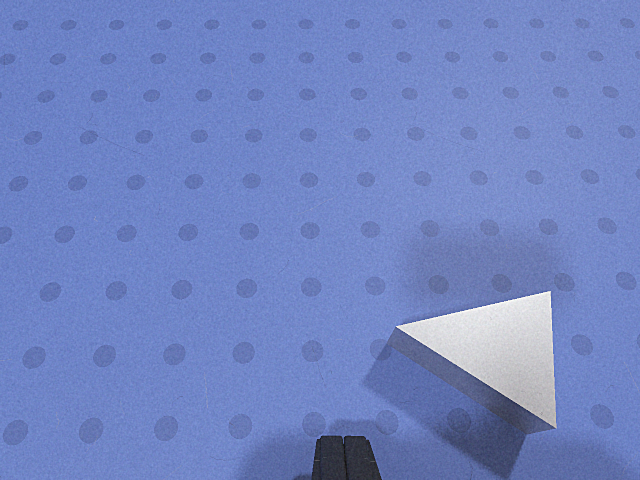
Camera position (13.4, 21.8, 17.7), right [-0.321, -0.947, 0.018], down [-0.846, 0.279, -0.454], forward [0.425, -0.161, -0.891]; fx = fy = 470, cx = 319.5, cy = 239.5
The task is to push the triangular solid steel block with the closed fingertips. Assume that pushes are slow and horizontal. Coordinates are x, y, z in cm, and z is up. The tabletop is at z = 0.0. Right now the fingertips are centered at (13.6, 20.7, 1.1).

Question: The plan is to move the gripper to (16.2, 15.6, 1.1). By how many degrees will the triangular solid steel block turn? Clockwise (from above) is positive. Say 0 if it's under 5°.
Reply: 38

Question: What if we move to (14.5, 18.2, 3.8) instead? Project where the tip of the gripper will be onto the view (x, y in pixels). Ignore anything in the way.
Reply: (420, 394)
